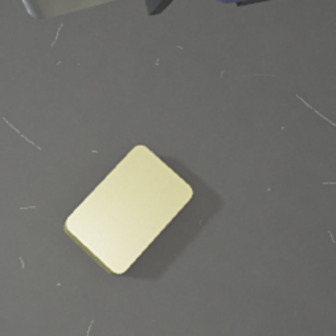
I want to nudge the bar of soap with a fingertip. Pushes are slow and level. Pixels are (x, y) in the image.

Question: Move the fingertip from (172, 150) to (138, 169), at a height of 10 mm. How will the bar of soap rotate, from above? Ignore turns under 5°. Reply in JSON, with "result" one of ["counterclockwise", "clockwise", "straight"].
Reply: {"result": "counterclockwise"}

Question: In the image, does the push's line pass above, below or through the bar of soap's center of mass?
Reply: Above it

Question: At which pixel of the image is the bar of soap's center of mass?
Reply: (126, 210)

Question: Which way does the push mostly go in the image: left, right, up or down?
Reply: left
